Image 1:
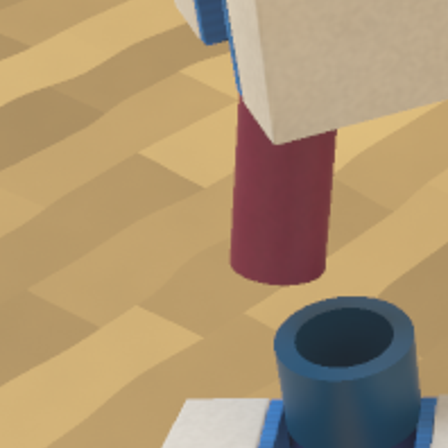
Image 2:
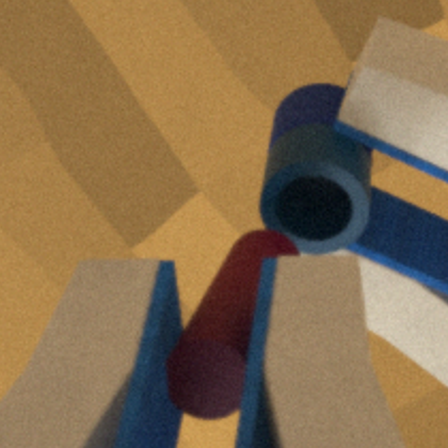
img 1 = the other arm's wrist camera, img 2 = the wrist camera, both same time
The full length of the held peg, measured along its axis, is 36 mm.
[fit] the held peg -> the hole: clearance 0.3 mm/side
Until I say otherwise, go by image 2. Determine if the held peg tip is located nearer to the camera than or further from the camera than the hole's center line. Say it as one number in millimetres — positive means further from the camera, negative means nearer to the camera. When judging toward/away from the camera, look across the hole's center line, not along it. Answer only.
+5.2
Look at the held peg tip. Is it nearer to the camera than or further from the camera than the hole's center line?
Further
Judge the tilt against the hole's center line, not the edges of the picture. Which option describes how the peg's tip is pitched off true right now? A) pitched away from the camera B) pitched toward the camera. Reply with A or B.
A
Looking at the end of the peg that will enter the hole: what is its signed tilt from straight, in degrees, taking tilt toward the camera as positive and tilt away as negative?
-12°
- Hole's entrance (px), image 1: (344, 337)
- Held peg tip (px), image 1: (277, 264)
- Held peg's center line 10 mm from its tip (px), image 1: (284, 173)
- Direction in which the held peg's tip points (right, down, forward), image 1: [-0.15, 0.87, 0.47]
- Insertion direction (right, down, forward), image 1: [0.01, 0.78, 0.62]
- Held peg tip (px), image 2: (265, 264)
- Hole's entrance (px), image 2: (314, 208)
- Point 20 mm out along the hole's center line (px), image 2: (304, 295)
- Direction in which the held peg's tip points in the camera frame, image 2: [0.05, -0.33, 0.94]
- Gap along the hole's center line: 6.7 mm
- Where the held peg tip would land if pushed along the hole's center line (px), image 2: (269, 236)
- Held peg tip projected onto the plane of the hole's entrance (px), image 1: (286, 317)
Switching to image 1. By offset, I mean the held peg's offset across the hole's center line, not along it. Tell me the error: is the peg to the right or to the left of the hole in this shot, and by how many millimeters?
To the left, 5.6 millimeters
